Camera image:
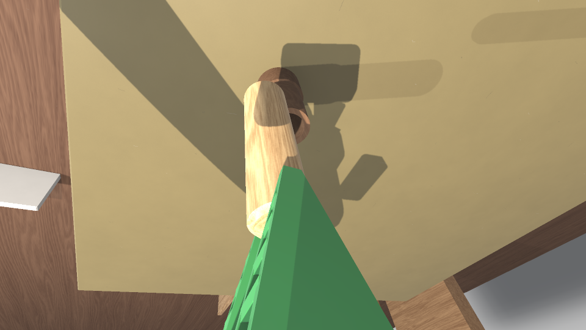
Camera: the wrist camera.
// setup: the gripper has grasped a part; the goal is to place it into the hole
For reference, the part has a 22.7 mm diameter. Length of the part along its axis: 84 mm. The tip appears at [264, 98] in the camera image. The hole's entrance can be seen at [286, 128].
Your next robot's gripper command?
Move the part 0.0105 m to the right and 0.0400 m further from the camera. Then slide it straight in.
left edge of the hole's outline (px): [269, 131]
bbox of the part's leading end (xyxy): [247, 82, 281, 112]
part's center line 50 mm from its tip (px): [272, 157]
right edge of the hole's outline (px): [304, 125]
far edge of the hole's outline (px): [289, 142]
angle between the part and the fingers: 9°
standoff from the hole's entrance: 0.0228 m
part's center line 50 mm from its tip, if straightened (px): [272, 157]
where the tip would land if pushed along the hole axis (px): [262, 80]
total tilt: 0°
